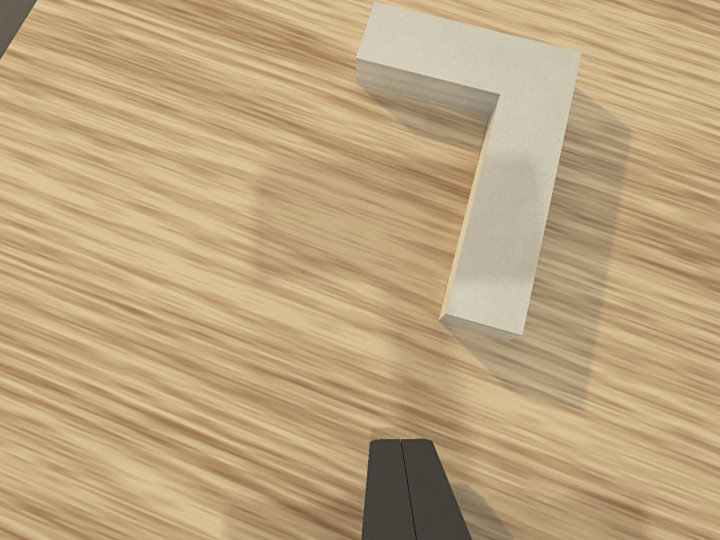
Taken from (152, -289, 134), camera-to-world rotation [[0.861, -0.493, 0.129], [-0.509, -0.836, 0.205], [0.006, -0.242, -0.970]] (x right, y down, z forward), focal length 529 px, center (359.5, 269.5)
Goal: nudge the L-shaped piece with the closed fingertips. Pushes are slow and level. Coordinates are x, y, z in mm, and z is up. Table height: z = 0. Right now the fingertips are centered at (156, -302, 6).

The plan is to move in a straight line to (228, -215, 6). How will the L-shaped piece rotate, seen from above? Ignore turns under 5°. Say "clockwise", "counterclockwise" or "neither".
clockwise

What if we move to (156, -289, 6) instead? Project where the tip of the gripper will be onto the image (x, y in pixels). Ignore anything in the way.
(371, 395)

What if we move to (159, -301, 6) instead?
(409, 433)
